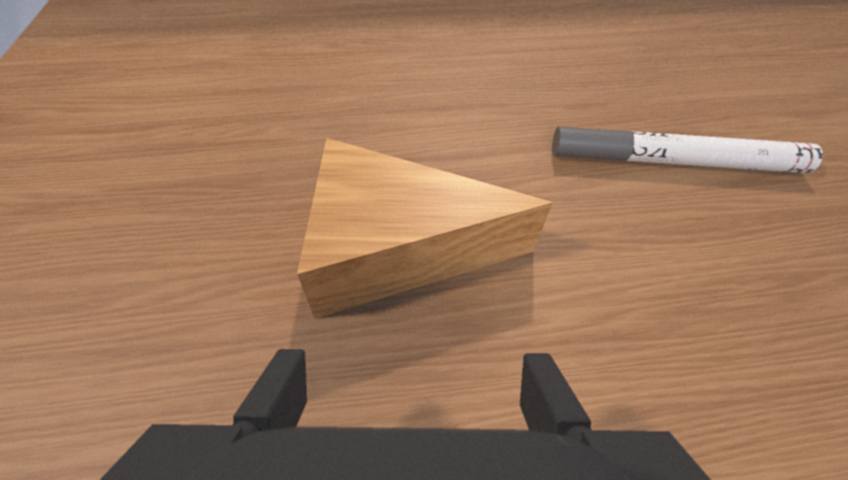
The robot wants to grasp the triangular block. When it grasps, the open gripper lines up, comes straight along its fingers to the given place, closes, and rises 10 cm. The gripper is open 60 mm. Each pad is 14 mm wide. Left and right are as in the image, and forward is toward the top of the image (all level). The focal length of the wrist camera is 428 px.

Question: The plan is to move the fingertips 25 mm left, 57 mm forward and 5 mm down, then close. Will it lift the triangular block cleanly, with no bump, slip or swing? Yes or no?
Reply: No

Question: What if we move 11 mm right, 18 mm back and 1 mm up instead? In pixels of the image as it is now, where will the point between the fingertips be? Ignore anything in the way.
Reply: [455, 447]

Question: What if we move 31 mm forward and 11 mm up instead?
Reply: [415, 264]
